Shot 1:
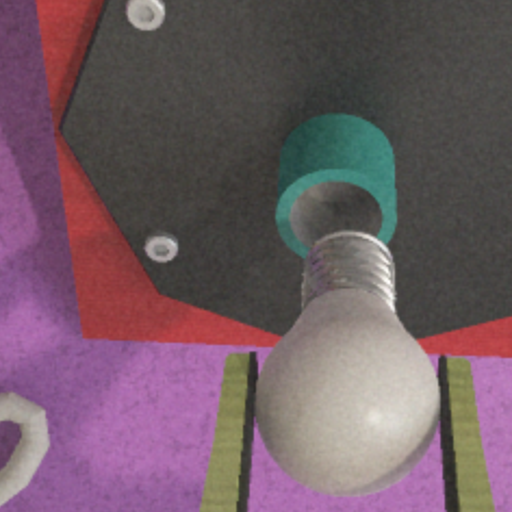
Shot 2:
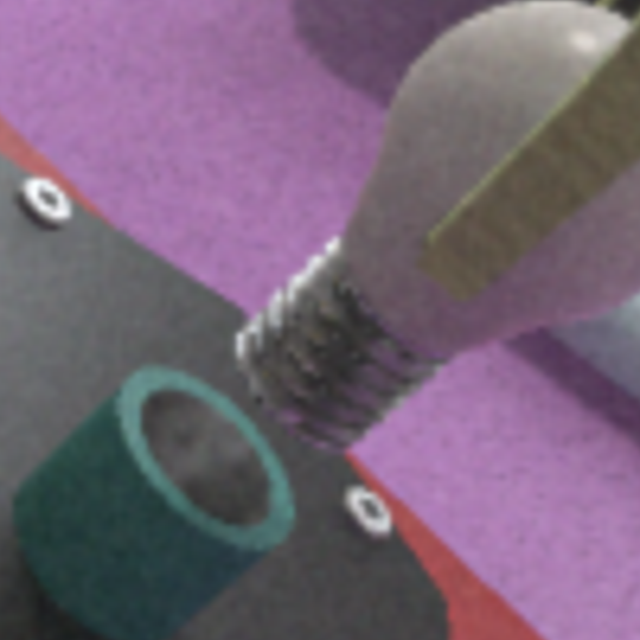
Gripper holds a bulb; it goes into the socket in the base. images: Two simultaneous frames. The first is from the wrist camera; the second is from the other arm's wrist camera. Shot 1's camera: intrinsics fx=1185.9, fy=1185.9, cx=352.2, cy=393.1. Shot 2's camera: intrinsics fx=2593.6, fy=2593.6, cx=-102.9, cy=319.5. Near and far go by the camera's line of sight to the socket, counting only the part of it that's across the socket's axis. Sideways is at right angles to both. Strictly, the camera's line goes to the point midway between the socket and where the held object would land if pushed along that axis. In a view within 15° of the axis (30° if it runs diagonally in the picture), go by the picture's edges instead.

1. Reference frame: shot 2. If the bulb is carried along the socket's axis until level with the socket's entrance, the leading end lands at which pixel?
(223, 454)

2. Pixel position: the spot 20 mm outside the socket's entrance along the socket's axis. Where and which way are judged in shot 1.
(334, 318)

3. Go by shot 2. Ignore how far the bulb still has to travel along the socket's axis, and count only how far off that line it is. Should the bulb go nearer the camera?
Yes

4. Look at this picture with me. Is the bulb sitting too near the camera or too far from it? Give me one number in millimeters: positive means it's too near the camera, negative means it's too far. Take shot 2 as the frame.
-1.9 mm

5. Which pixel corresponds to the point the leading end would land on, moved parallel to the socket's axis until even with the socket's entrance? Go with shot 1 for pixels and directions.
(349, 225)

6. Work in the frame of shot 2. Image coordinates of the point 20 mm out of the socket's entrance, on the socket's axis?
(390, 288)

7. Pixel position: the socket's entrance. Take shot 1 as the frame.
(336, 219)

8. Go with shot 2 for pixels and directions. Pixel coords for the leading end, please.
(295, 389)

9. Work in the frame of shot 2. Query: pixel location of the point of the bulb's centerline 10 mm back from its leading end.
(388, 304)

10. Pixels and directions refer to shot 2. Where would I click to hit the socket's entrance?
(207, 456)

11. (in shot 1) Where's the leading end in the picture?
(349, 263)
